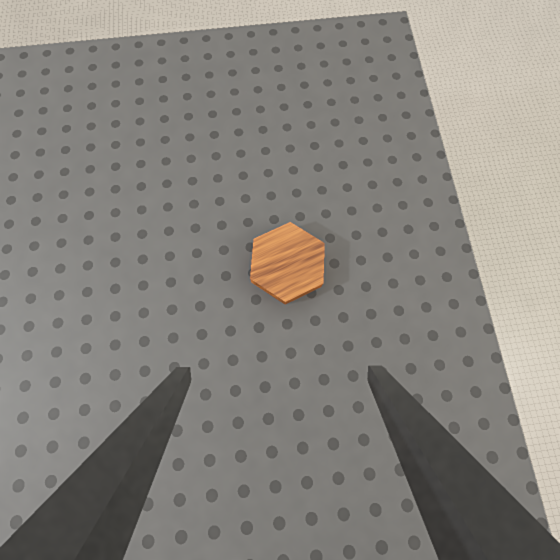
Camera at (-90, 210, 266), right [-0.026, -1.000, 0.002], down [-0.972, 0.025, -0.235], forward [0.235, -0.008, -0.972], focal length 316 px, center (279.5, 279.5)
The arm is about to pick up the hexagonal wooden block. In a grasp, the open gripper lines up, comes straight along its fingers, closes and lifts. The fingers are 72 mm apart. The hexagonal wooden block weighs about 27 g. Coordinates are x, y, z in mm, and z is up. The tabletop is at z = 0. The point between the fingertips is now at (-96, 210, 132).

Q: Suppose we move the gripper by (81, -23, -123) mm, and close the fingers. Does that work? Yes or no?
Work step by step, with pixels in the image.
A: Open fingertips: (261, 264) and (346, 264)
Their height above the table: 9 mm
Way in: a finger hits the hexagonal wooden block at (261, 270).
Answer: No

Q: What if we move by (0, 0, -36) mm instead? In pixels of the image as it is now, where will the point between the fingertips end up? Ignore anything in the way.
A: (279, 369)

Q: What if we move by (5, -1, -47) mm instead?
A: (280, 358)
